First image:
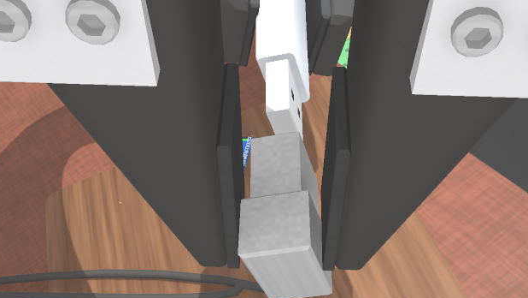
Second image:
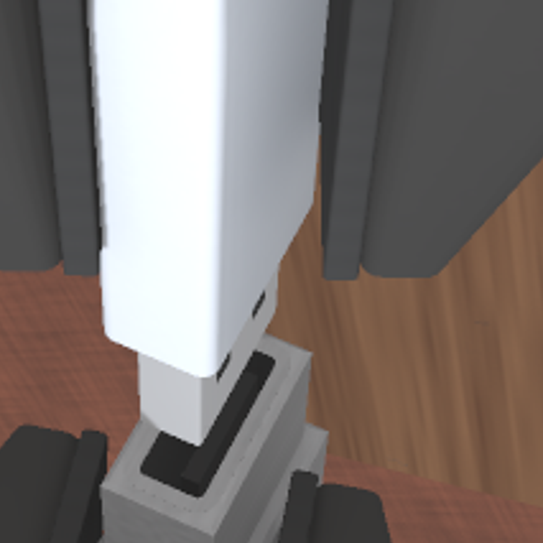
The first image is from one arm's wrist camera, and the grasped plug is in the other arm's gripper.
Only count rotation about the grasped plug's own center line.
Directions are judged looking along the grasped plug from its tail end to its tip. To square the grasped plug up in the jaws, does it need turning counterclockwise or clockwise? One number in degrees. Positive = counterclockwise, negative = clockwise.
+25
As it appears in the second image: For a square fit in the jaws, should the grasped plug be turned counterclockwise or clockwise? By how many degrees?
Counterclockwise, 25°
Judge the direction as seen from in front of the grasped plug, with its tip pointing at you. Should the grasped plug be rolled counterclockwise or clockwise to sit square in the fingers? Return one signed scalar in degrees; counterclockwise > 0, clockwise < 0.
-25
